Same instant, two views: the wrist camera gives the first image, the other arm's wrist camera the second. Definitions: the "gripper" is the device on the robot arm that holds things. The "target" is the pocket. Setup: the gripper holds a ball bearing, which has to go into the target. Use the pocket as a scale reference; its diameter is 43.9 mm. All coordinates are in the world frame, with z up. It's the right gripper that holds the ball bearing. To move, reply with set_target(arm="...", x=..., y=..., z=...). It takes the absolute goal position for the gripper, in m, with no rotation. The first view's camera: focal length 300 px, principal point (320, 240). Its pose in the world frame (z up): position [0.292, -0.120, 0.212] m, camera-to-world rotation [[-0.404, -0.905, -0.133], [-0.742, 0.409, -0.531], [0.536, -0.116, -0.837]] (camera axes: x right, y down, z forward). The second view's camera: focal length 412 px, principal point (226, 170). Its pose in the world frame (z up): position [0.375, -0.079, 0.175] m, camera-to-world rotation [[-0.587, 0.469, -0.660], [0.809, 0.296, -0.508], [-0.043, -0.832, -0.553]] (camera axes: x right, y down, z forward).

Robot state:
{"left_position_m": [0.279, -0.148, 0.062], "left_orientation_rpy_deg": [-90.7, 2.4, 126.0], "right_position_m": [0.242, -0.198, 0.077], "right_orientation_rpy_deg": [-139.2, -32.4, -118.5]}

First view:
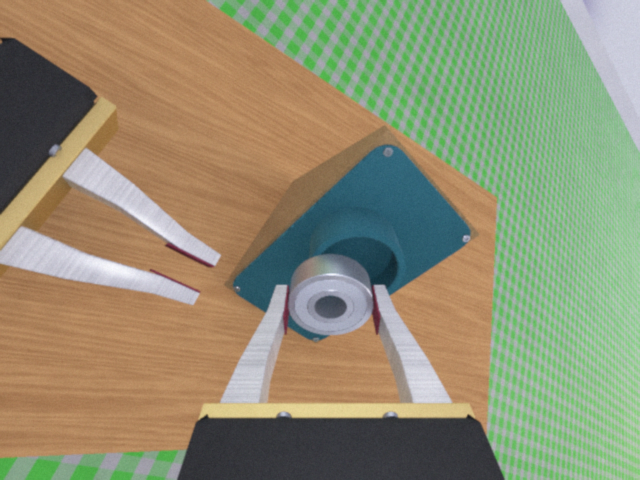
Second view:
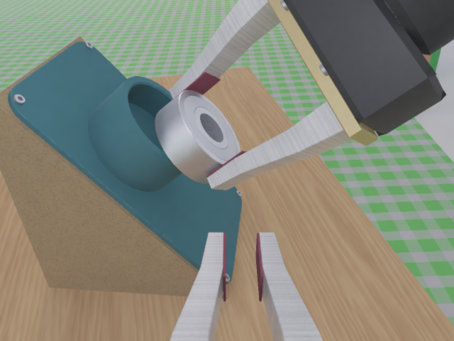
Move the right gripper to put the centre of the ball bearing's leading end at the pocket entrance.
set_target(arm="right", x=0.244, y=-0.210, z=0.089)
